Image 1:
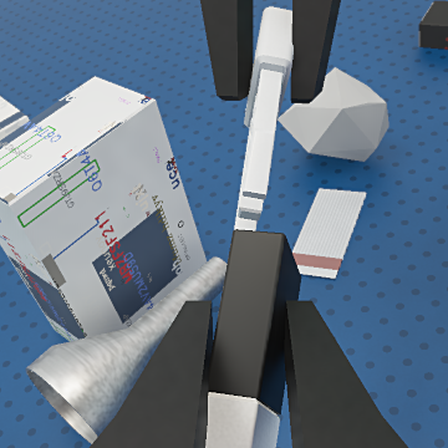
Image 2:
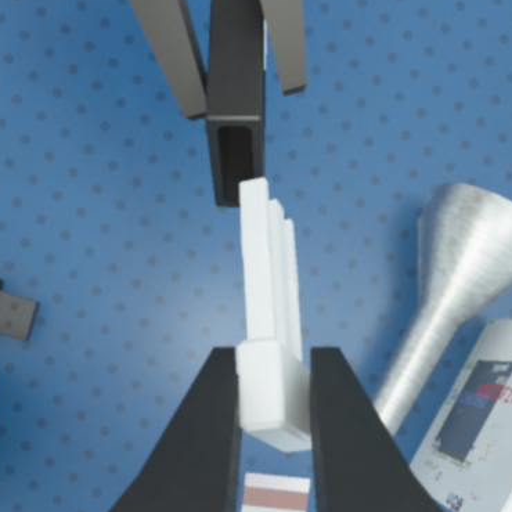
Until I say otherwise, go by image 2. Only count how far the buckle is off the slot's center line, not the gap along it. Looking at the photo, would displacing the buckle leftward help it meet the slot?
Yes
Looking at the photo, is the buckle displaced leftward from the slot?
No
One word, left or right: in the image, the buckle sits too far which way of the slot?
right
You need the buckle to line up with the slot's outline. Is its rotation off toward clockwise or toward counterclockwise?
It's off toward counterclockwise.
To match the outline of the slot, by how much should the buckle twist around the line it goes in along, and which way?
Clockwise, 17°.
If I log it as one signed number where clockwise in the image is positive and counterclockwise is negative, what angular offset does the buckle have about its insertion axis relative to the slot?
-17°
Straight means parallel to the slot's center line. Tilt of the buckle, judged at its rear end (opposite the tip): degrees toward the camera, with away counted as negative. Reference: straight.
-7°
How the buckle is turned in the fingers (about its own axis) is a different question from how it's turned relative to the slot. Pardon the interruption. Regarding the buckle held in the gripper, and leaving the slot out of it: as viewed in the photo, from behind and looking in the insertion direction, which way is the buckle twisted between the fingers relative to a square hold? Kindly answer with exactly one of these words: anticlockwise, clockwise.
anticlockwise
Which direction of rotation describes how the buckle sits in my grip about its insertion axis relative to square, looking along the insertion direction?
Counterclockwise
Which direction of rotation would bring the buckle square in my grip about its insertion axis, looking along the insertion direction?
Clockwise
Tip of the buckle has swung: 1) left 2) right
1
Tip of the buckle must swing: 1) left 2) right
2
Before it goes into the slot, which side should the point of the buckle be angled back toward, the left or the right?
It should be angled back toward the right.
